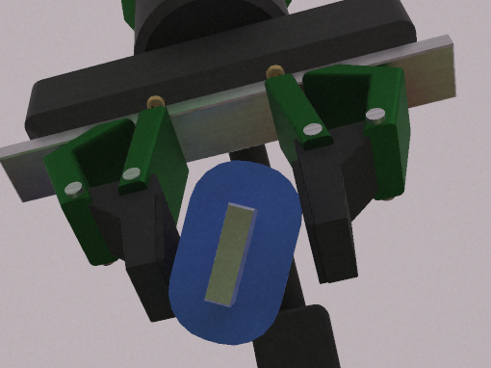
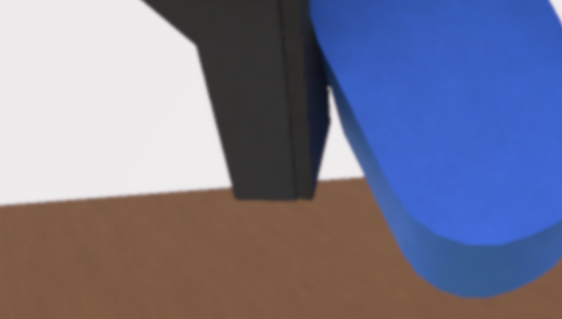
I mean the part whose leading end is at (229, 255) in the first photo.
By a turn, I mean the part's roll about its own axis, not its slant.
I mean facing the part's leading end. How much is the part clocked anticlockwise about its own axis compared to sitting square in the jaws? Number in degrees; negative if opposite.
-27
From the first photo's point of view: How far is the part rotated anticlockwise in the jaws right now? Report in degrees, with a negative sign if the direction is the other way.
-27
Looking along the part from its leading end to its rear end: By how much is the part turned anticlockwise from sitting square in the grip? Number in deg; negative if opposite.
-27
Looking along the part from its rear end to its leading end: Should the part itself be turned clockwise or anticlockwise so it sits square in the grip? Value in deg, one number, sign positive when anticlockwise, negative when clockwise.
-27
